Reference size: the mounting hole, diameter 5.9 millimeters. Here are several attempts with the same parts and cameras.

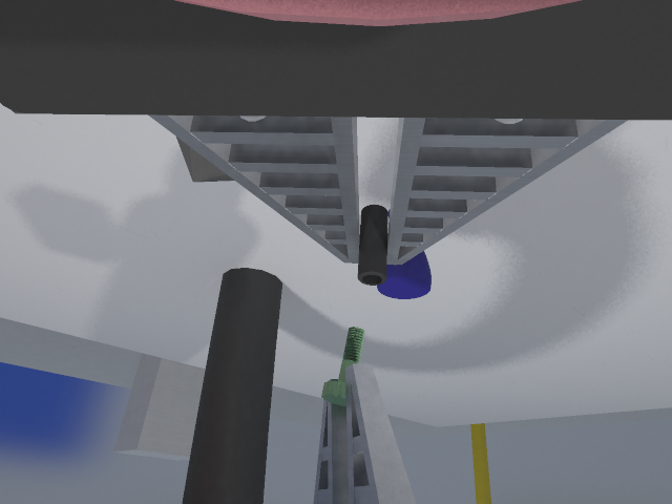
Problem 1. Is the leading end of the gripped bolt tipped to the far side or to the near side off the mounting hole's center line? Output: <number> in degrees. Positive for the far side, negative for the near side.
1
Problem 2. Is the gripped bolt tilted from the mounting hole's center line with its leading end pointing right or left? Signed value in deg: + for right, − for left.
7
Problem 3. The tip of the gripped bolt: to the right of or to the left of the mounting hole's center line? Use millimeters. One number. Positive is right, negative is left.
-4
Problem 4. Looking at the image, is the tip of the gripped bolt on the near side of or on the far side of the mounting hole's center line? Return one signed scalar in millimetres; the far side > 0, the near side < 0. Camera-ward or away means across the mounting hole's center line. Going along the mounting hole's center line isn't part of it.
6
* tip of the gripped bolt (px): [356, 330]

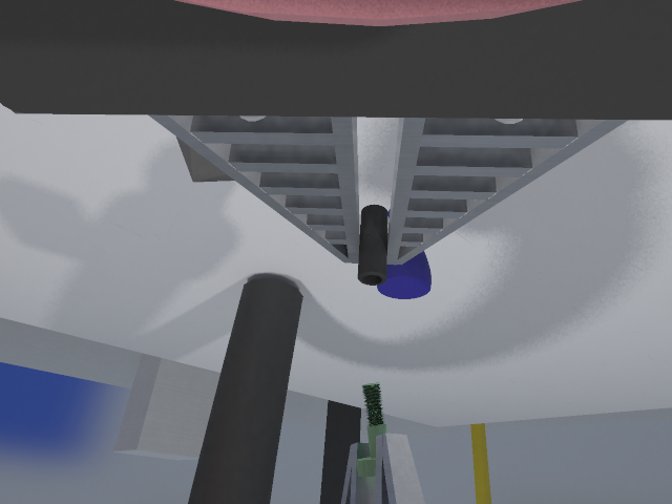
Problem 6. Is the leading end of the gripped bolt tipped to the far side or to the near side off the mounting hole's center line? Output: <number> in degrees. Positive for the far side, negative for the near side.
-9
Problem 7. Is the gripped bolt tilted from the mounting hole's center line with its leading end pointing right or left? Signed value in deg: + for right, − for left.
-10
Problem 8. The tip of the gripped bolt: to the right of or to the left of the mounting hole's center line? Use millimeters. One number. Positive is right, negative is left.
1
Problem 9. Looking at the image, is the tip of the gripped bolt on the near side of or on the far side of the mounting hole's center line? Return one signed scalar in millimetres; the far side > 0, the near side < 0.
-2
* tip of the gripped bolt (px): [370, 384]

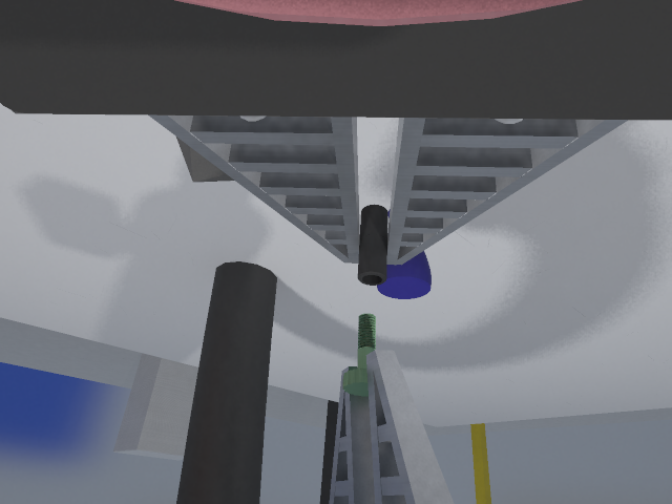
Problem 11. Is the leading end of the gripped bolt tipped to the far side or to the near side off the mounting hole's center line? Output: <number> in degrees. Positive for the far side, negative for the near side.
4
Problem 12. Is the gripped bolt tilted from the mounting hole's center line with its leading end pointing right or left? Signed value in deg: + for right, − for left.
-1
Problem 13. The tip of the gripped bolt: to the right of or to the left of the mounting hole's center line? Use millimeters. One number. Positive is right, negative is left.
-1
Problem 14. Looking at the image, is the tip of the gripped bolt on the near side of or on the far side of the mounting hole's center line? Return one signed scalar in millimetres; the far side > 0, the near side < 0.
1
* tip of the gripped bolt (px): [367, 316]
